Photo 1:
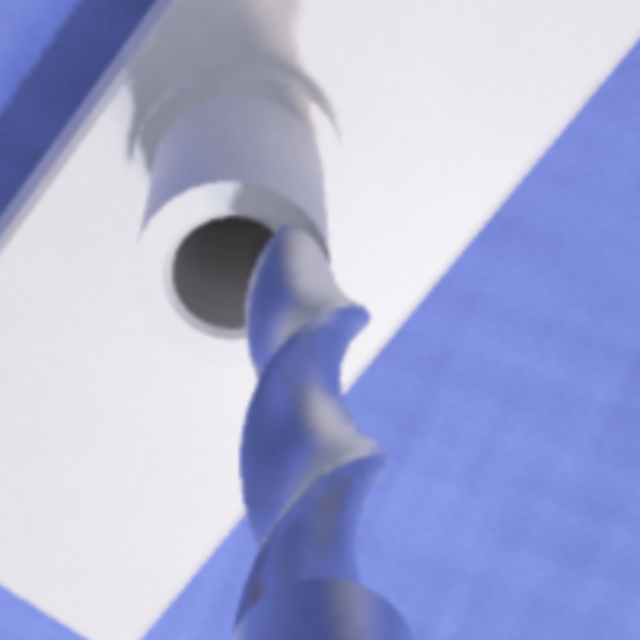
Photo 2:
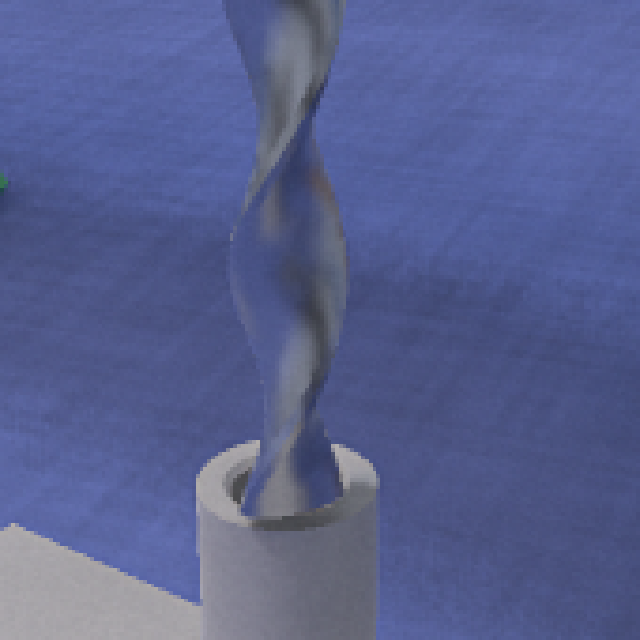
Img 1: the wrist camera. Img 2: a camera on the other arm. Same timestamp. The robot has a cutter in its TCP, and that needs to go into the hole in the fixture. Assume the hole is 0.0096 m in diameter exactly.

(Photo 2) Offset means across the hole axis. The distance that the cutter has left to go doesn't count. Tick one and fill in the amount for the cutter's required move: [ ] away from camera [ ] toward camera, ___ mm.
Away from camera, 5.8 mm
